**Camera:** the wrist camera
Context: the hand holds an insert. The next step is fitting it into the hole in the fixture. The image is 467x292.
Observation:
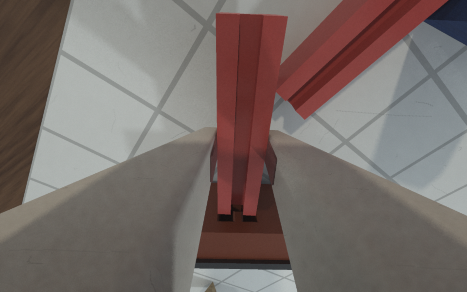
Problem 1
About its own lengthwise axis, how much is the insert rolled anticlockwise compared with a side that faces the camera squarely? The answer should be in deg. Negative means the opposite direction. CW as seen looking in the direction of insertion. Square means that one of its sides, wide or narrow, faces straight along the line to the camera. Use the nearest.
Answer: 3
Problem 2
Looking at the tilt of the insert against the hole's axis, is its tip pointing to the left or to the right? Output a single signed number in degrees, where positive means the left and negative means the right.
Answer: 0
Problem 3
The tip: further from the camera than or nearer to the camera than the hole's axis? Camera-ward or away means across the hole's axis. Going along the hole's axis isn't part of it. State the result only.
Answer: Nearer
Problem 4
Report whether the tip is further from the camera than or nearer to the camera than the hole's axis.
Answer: Nearer
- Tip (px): (236, 199)
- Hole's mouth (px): (237, 204)
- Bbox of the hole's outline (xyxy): [218, 191, 257, 220]
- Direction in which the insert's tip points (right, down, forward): [-0.03, 0.82, 0.57]
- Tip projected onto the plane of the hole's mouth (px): (236, 206)
